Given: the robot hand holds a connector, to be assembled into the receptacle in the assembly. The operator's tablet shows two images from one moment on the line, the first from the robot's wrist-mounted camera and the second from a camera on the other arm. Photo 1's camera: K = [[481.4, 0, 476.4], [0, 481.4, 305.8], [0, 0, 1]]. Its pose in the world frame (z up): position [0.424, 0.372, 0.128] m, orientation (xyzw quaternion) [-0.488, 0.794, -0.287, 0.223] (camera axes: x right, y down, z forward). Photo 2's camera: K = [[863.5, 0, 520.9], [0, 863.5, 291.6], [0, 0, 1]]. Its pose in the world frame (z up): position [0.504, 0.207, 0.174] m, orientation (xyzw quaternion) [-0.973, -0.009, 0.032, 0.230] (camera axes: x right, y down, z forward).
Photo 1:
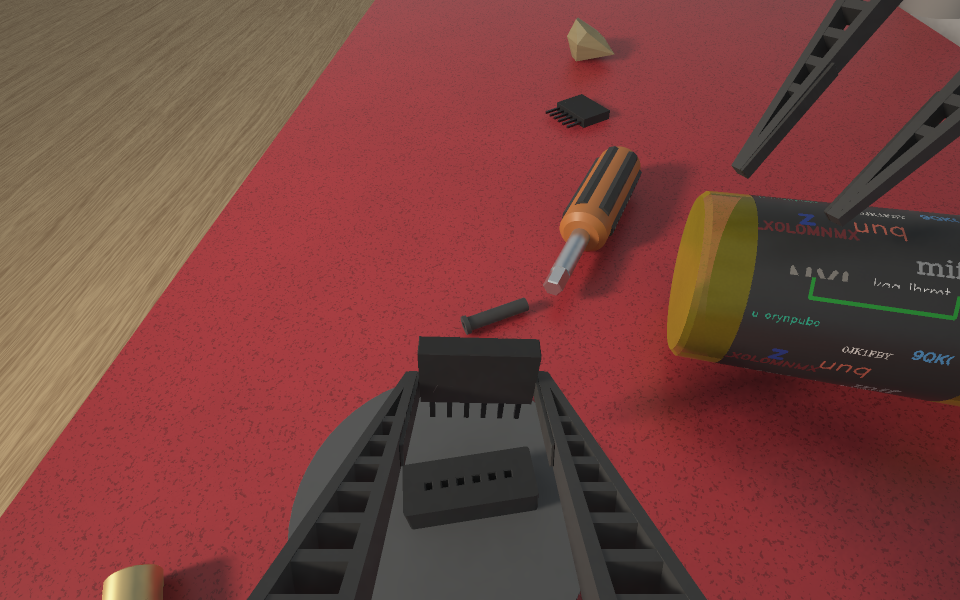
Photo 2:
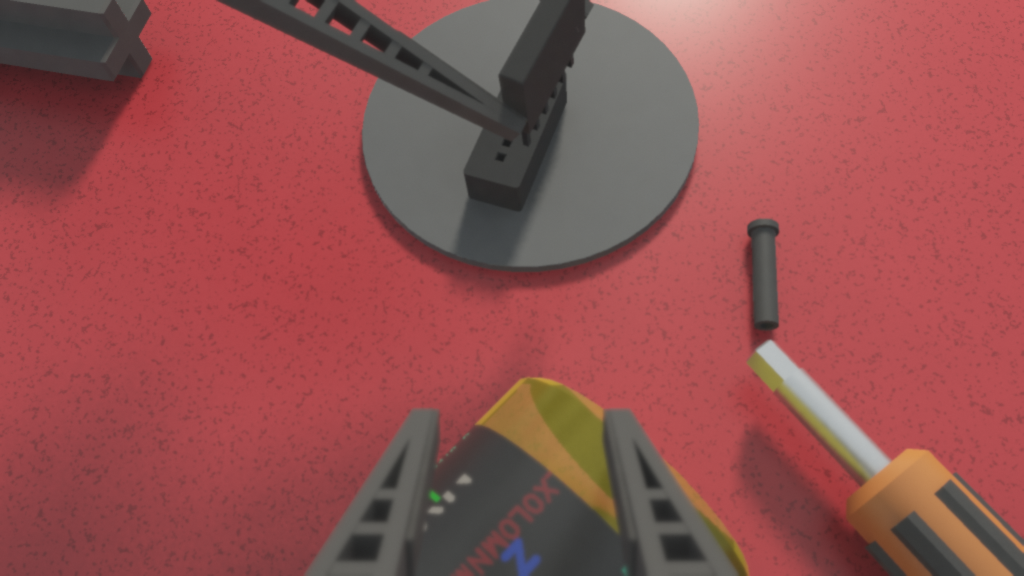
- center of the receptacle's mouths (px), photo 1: (468, 479)
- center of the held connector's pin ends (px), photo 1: (474, 415)
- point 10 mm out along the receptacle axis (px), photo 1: (465, 466)
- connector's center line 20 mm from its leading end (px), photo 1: (477, 376)
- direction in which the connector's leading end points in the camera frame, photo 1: [-0.04, 0.70, 0.71]
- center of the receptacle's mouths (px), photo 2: (516, 121)
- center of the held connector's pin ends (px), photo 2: (548, 103)
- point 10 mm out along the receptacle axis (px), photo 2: (513, 98)
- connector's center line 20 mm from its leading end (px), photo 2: (545, 57)
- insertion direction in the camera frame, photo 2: [0.06, 0.45, 0.89]
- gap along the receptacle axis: 18 mm
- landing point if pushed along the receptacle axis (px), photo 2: (550, 145)
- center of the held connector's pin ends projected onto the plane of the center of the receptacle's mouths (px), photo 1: (478, 442)
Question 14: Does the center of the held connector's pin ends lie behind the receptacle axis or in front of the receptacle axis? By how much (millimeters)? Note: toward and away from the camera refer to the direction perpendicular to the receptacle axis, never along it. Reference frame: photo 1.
behind, 12 mm
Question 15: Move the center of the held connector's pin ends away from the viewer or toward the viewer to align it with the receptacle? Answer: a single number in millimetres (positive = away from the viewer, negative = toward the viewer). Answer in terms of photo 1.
-12
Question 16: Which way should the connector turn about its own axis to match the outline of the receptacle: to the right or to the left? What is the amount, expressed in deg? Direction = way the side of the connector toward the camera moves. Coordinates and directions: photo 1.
right, 7°
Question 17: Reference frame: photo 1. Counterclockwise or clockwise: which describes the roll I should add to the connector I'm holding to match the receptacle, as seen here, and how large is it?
Counterclockwise, 7°.
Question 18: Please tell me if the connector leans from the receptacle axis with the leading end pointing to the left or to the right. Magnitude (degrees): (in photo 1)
left, 7°
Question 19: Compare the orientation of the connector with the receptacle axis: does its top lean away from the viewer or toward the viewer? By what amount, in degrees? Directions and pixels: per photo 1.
away, 1°
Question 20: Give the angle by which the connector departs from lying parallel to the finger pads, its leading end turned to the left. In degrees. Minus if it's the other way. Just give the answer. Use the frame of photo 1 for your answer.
3
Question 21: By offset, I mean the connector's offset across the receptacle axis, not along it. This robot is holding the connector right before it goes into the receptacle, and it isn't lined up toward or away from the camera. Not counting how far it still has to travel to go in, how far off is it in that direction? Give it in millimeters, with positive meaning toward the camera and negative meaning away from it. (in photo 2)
+9 mm
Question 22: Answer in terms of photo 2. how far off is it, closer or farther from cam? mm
closer, 9 mm
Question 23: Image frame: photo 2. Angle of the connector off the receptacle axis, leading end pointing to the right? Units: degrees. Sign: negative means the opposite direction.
1
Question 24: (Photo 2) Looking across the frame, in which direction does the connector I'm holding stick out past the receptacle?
To the right.
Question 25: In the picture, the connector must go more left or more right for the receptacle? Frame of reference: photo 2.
More left
